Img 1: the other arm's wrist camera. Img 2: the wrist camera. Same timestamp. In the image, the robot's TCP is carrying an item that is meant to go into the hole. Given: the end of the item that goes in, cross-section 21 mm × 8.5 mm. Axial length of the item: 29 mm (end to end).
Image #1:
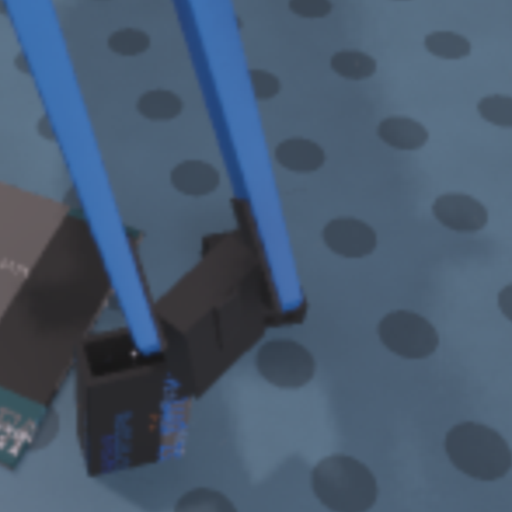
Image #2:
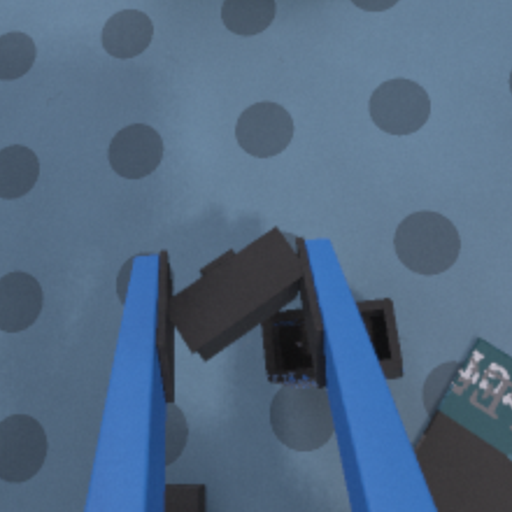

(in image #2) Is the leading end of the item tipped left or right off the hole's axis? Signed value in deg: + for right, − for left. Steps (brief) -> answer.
Leading end at (238,311)
20 mm back along its center line: (236,296)
If it were straight, that would be at (217,298)
The difference has a component of 18.8 px right
At about 5.78 px/mm, that's 18.8 / 5.78 = 3.3 mm
Its back end leans asin(3.3 / 20) = 9° that way, so its leading end points left
Answer: -9
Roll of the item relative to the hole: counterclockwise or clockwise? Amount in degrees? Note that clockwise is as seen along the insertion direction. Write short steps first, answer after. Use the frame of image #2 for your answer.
Across its leading end, its midline runs from (192,343) to (283,280)
Matched to the hole, that would run from (184,316) to (293,306)
So it's rolled about 29° counterclockwise
Answer: 29° counterclockwise
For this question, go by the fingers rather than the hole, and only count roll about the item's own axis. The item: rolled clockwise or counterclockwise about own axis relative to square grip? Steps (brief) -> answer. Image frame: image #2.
Across its leading end, its midline runs from (192,343) to (283,280)
Square in the fingers, that would run from (184,316) to (293,306)
So it's rolled about 29° counterclockwise
Answer: counterclockwise
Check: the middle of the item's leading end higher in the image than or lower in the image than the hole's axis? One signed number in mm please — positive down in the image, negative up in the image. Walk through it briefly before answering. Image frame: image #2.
Leading end at (238,311), hole at (329,340)
Gap along the axis ≈ 1.9 mm
Pushed straight in, it lands at (240,312)
Its miss has a component of 29.6 px up in the image
Scale that way ≈ 5.42 px/mm
Offset = 29.6 / 5.42 = 5.5 mm
Answer: -5.5
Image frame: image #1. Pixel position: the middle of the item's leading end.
(216,356)
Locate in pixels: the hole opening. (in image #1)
(134,350)
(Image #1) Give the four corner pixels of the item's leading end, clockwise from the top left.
(168,376), (234,313), (264,335), (198,400)
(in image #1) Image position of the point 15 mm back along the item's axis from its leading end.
(211,320)
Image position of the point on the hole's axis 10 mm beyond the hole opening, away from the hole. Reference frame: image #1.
(135,324)
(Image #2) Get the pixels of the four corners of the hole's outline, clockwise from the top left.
(270,322), (383,308), (391,359), (275,371)
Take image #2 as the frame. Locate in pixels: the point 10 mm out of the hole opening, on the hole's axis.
(325,335)
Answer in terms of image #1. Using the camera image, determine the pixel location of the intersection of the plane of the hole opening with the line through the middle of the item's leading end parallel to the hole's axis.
(215,360)
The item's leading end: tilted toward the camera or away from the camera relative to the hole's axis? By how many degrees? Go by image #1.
4° away
